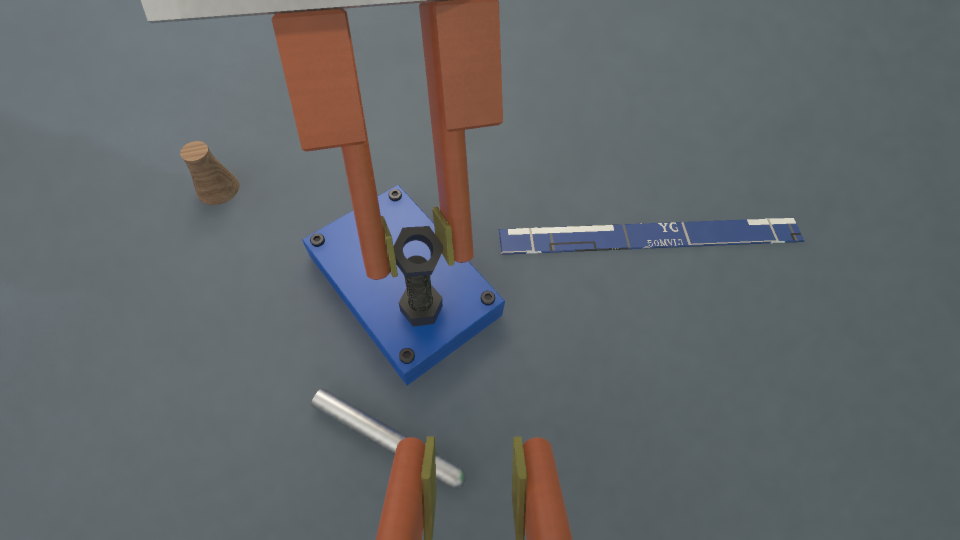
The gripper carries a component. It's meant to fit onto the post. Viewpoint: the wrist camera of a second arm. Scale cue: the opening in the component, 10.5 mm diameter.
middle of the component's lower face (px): [416, 254]
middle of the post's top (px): [416, 266]
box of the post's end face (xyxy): [403, 255, 429, 277]
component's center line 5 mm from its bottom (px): [417, 251]
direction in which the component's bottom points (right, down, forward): [-0.19, 0.19, 0.96]
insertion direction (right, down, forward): [-0.03, 0.49, 0.87]
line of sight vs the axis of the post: 31°
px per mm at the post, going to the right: 2.7
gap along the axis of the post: 6.5 mm
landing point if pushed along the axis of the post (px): [417, 263]

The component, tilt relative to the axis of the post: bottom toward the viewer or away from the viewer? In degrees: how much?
19° away

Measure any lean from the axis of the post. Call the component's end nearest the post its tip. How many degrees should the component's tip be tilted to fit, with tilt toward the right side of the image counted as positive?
6°

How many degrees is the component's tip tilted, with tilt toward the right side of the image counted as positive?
-6°
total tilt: 20°
